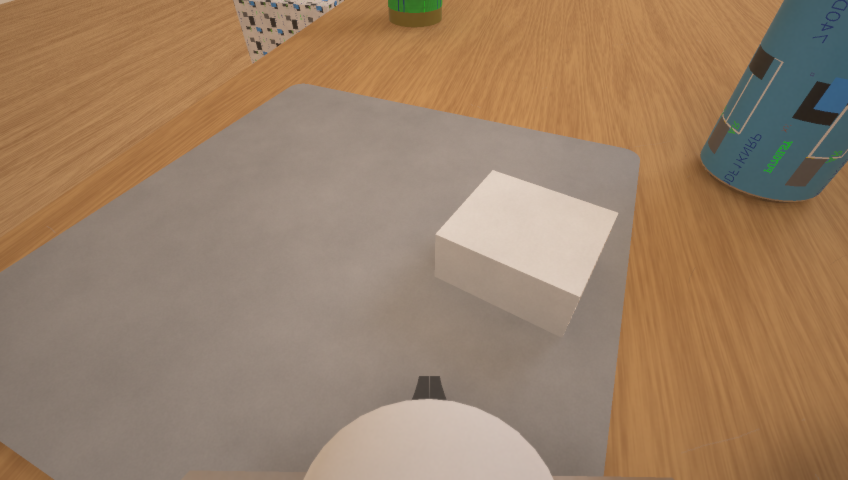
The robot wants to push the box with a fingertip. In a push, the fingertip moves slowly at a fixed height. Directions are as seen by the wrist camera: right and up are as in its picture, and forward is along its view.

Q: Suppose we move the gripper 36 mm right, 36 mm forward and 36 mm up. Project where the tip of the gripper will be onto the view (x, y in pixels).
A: (503, 284)

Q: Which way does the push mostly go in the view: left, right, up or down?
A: up

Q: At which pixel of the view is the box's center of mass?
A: (524, 245)

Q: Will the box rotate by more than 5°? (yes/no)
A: no

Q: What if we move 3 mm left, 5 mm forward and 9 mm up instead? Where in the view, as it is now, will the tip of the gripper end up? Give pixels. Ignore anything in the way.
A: (422, 362)
